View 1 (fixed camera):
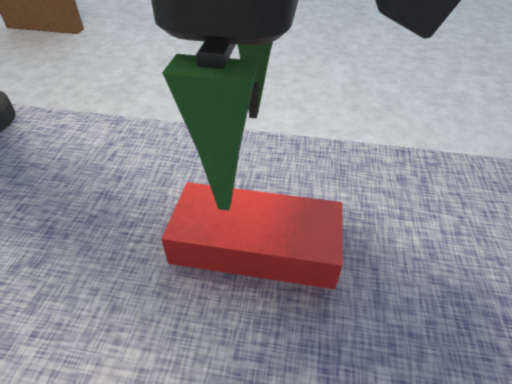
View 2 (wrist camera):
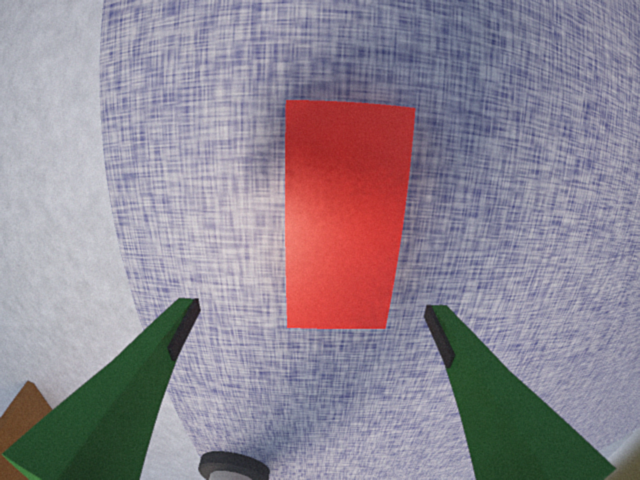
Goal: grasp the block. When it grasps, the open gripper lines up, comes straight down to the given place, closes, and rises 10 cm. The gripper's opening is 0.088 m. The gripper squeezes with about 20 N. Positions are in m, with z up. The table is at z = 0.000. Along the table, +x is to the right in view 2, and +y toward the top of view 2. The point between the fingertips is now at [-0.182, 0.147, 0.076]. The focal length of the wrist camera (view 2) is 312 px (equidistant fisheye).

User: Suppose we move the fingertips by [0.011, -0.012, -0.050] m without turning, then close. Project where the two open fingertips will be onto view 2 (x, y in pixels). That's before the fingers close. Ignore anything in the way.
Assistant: [253, 268] and [414, 272]

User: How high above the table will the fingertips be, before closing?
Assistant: 0.026 m

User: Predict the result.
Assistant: It's held firmly, and lifts cleanly.

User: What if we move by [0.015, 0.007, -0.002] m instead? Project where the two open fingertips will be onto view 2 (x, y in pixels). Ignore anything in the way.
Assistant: [236, 288] and [460, 291]

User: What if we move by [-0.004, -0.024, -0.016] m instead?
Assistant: [213, 326] and [398, 331]

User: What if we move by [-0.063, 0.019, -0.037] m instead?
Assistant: [111, 226] and [270, 229]
